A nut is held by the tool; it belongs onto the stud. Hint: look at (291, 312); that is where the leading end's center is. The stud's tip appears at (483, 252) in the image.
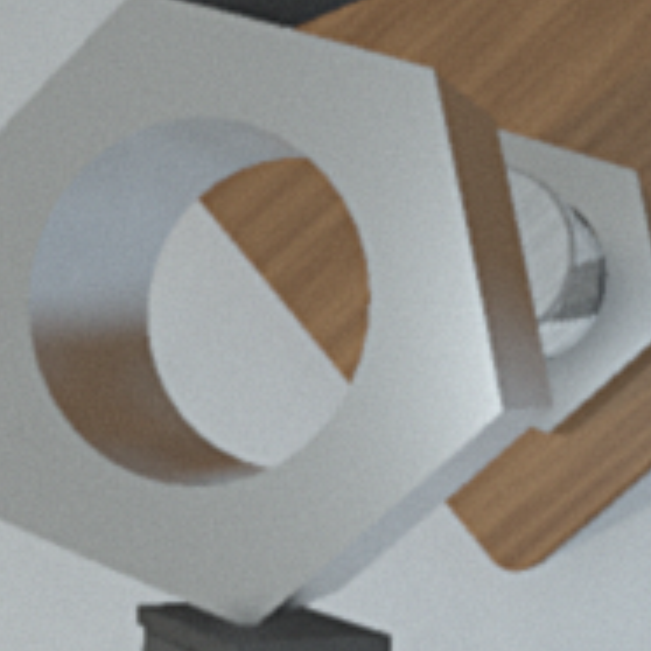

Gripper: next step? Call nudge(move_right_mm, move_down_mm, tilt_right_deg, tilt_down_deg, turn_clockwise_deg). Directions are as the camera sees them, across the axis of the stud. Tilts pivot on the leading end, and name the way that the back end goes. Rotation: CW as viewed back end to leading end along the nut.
nudge(0.7, -15.1, 0, -4, 0)
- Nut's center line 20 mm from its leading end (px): (193, 301)
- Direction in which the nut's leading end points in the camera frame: [0.39, 0.01, 0.92]
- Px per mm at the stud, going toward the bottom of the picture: 7.9
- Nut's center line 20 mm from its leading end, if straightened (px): (195, 282)
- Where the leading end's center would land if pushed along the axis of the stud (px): (480, 373)
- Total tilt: 4 deg
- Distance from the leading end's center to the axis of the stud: 15.2 mm
